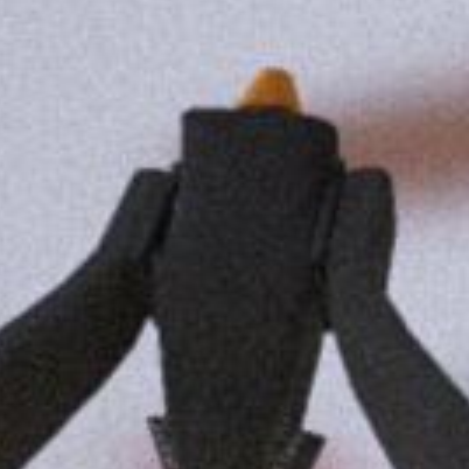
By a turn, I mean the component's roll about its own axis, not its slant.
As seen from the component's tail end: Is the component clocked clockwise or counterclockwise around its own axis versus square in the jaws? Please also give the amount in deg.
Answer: 9 degrees clockwise
